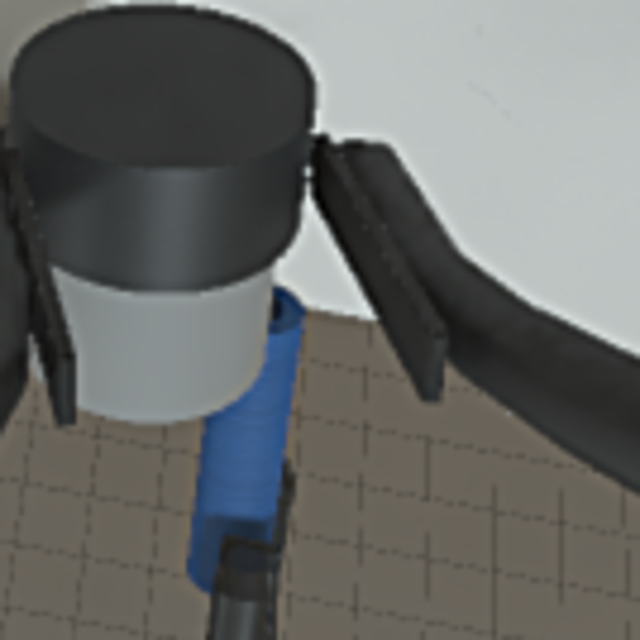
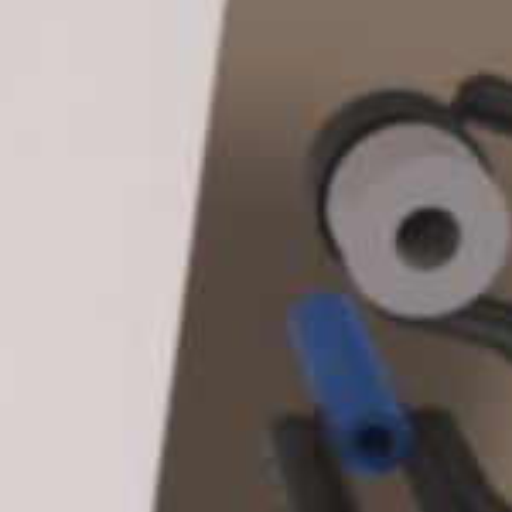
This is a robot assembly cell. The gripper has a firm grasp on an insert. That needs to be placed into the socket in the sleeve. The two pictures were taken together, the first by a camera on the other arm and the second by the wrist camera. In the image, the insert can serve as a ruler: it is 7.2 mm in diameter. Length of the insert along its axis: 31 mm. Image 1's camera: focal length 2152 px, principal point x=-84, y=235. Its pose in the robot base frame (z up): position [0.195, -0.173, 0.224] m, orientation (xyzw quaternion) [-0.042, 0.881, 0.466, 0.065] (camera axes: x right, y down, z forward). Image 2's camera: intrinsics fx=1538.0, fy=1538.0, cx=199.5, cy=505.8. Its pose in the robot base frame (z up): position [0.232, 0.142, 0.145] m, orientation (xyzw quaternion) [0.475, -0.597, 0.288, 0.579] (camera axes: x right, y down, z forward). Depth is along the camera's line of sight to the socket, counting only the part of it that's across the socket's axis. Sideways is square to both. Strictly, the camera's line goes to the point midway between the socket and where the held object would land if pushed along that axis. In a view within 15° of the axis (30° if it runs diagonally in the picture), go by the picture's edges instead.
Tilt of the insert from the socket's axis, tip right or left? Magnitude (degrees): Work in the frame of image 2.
left, 1 degree
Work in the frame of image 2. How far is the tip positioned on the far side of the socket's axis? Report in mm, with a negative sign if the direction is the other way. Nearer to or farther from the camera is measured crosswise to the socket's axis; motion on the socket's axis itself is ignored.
1.3
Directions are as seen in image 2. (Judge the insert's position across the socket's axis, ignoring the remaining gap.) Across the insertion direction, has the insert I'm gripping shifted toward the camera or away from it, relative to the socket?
It has shifted away from the camera.
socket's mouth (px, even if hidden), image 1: x=142, y=341
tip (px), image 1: x=261, y=307
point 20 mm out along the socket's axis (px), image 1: x=128, y=526
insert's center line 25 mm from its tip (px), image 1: x=232, y=526
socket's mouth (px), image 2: x=427, y=238
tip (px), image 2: x=321, y=322
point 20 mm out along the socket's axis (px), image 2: x=468, y=305
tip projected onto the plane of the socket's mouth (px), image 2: x=315, y=306
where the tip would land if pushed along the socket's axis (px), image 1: x=266, y=262
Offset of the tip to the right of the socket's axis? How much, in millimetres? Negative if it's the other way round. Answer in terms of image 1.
9.0
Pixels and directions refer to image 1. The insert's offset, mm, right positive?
9.0 mm
